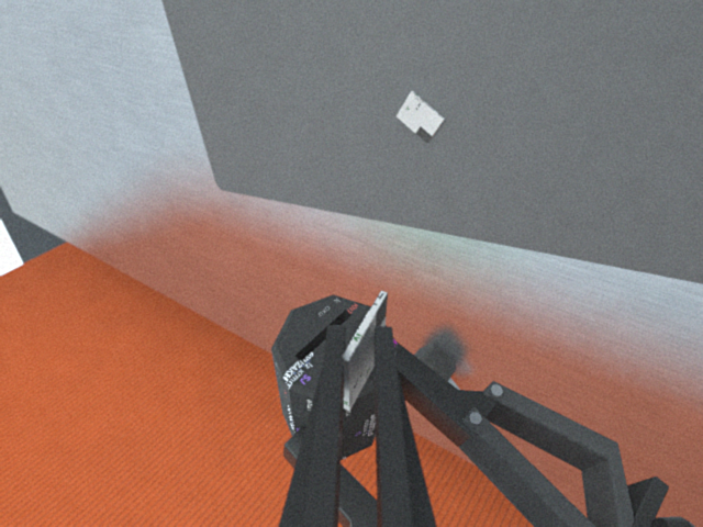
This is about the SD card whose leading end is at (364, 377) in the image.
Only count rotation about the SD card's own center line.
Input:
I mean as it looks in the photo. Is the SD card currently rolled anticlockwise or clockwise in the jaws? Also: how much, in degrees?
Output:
clockwise, 26°
